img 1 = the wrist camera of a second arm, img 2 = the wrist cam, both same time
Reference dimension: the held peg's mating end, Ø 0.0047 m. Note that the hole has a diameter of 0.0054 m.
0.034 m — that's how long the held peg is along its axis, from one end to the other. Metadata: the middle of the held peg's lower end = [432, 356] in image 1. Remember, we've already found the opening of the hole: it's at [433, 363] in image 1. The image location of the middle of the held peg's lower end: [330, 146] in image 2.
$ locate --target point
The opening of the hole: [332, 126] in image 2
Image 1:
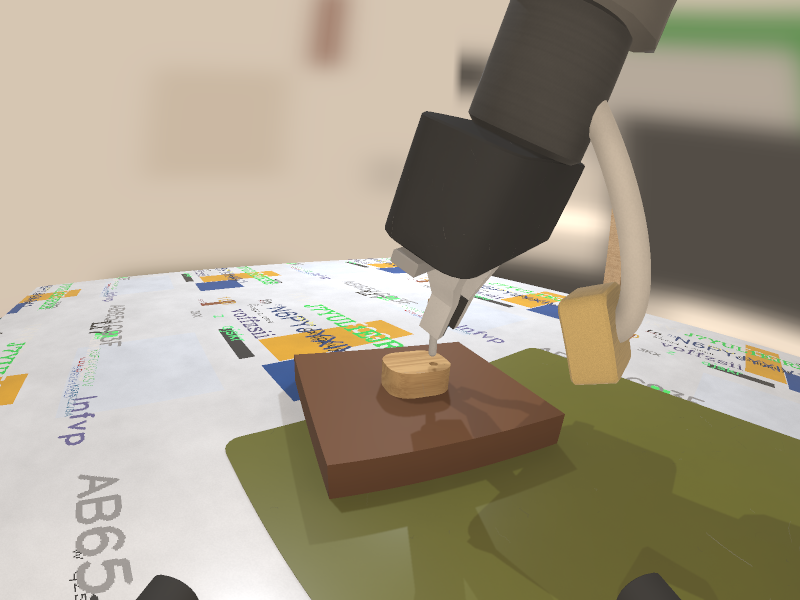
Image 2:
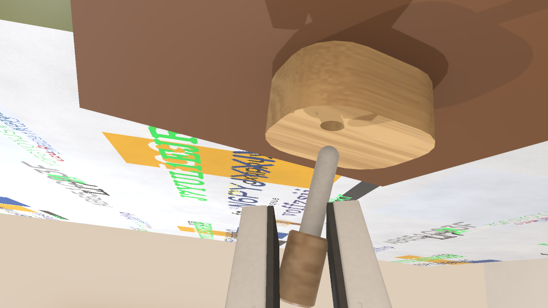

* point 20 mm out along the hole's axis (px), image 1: [436, 331]
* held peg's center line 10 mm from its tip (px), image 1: [433, 339]
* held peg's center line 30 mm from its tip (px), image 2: [298, 282]
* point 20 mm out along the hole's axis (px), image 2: [327, 214]
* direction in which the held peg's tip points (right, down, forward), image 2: [0.26, -0.95, 0.18]
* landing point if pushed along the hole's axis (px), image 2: [331, 128]
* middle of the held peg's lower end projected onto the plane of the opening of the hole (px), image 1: [431, 363]
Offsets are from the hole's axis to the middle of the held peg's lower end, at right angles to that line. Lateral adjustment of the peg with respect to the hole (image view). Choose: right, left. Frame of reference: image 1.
Right
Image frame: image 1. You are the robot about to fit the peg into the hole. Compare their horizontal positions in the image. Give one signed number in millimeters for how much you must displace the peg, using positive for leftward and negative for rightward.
-1.1 mm
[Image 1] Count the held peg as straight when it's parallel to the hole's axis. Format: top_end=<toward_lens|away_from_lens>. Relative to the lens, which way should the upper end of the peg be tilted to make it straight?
top_end=toward_lens
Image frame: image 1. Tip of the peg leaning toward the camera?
Yes
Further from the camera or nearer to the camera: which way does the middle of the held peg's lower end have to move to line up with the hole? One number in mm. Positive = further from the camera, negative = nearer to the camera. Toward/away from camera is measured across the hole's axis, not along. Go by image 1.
-0.7
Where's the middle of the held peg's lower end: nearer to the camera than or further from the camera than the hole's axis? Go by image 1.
further
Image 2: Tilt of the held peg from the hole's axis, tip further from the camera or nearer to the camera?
nearer
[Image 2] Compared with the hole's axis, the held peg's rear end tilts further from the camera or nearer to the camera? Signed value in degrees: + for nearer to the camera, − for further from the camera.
-8
